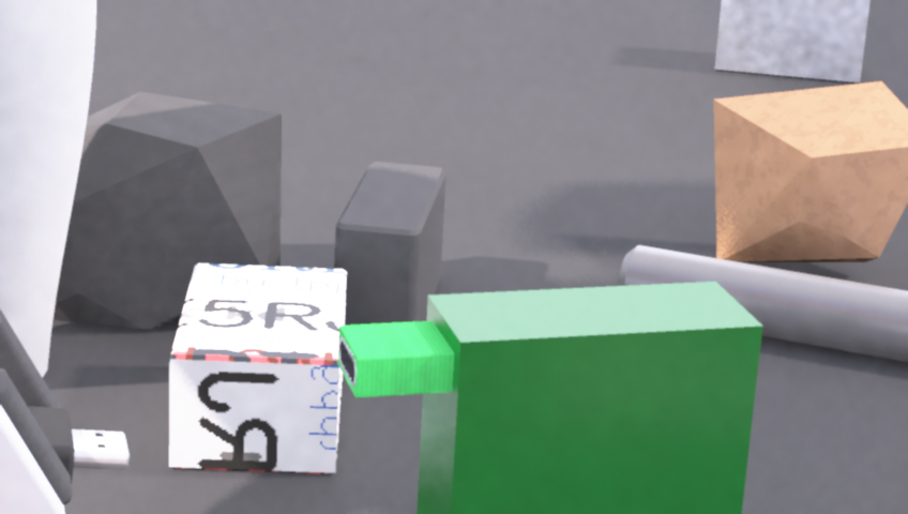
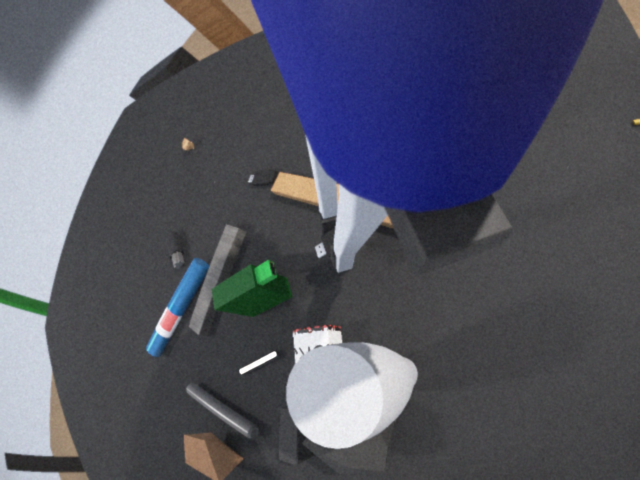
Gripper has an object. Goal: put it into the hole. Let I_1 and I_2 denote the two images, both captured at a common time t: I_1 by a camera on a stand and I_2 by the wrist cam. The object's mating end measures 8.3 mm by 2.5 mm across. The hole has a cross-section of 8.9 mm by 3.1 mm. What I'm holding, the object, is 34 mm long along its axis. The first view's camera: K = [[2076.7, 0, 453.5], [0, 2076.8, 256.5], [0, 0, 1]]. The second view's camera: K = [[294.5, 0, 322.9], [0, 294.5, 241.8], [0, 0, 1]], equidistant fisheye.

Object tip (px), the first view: x=125, y=451
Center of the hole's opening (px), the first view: x=347, y=361
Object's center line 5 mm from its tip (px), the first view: x=85, y=449
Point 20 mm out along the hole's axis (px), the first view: x=191, y=370
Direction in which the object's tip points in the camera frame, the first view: [0.96, 0.08, 0.26]
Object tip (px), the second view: x=317, y=252
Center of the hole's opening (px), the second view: x=272, y=268
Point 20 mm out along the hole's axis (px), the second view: x=297, y=253
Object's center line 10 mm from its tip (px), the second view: x=329, y=244
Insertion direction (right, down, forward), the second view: [-0.82, 0.48, 0.32]
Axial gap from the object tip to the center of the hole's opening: 28.2 mm
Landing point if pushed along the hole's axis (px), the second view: x=282, y=272
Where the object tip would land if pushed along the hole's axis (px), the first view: x=344, y=436
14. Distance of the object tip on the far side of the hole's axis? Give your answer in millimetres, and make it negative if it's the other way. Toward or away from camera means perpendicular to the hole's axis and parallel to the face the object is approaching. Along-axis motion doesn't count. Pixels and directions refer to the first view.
4.3
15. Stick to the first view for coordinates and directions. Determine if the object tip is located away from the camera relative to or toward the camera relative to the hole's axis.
Away
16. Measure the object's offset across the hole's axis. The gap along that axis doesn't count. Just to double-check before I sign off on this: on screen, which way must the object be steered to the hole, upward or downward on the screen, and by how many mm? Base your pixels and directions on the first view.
Upward, 9.6 mm
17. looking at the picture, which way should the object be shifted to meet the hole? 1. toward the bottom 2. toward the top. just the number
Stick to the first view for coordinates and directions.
2
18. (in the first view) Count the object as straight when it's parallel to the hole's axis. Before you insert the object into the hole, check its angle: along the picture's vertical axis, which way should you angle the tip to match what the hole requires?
Up
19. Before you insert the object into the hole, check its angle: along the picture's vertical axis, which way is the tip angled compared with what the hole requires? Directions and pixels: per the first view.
Down
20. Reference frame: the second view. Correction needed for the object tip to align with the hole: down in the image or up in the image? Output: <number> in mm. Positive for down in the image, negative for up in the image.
-5.4
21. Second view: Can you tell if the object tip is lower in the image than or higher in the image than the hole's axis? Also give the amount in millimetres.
Lower, 5.4 mm
